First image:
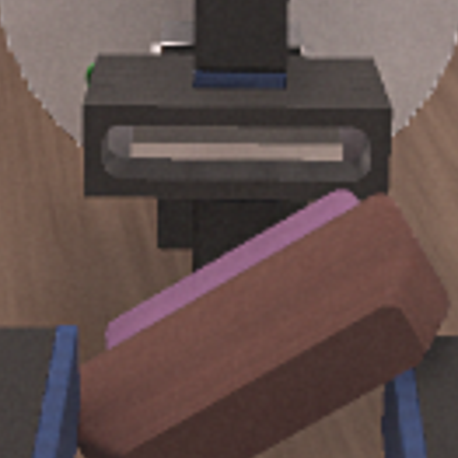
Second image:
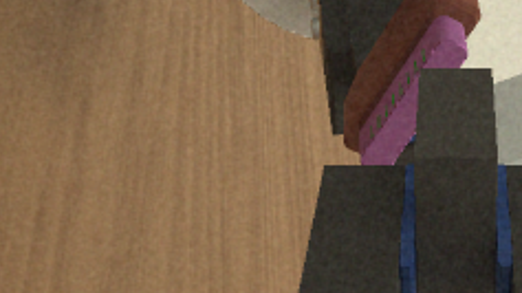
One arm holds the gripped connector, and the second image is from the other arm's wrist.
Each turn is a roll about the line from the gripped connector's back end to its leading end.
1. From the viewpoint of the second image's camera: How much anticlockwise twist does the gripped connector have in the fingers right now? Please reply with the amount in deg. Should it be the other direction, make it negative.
-31
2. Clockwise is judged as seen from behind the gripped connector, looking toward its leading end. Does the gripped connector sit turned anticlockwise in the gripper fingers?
Yes
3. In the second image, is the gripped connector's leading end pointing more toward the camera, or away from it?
Toward
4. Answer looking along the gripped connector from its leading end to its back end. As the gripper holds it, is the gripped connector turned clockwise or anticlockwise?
Clockwise
